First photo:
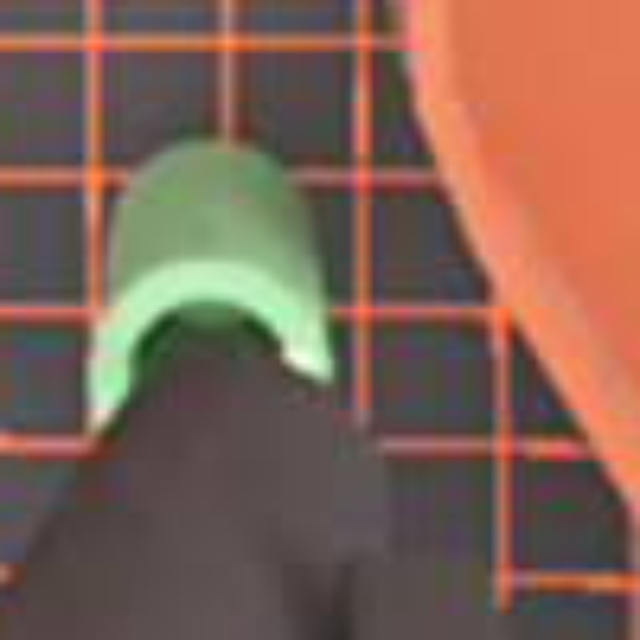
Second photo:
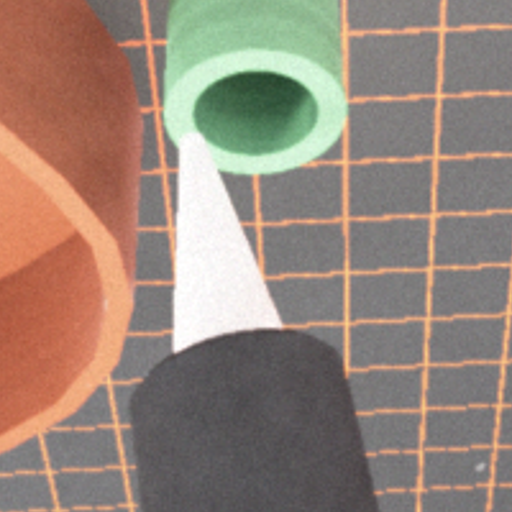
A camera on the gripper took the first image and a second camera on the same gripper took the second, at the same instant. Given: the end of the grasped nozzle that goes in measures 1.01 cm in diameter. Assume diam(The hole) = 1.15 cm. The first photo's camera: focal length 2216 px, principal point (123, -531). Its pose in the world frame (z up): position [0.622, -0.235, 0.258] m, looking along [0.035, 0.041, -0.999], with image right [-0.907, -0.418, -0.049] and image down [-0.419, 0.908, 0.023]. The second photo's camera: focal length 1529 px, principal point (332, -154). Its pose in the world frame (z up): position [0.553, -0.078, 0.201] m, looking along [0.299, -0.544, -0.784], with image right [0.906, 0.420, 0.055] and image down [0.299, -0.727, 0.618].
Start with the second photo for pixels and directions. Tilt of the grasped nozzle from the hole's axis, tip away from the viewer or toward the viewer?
Toward
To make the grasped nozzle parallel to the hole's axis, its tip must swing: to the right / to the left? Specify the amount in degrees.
9.5° right
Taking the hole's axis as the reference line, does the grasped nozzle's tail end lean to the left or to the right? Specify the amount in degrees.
9.5° right
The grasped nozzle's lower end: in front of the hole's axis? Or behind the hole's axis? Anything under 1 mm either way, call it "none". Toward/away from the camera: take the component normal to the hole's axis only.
Behind
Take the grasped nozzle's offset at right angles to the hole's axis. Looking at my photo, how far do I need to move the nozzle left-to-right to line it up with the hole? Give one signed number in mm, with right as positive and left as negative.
+5.8 mm
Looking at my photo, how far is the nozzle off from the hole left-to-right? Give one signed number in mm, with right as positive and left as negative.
-5.8 mm
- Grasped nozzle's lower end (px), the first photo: (295, 366)
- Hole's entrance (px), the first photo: (209, 379)
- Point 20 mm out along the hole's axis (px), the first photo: (206, 524)
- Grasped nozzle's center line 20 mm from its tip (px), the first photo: (250, 473)
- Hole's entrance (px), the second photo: (255, 114)
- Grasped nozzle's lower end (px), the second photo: (191, 139)
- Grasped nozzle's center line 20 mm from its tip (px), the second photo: (228, 339)
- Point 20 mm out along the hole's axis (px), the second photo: (259, 301)
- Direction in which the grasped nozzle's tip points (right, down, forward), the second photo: [-0.21, -0.68, 0.70]
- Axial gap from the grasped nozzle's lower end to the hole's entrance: 1.3 mm
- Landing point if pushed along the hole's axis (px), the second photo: (192, 128)
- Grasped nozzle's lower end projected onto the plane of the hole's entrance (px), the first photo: (294, 358)
